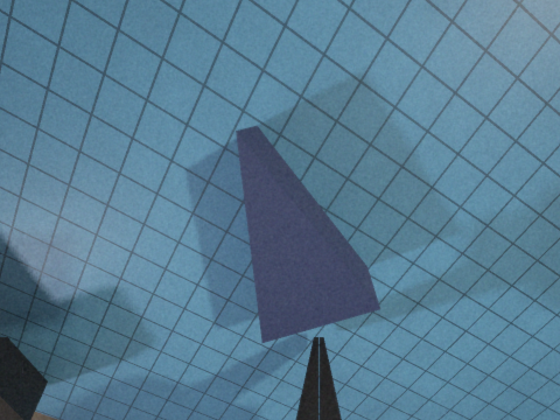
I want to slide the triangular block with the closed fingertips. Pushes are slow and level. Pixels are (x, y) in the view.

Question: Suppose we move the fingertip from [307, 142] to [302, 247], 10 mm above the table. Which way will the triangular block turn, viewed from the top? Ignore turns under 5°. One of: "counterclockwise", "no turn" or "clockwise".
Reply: counterclockwise
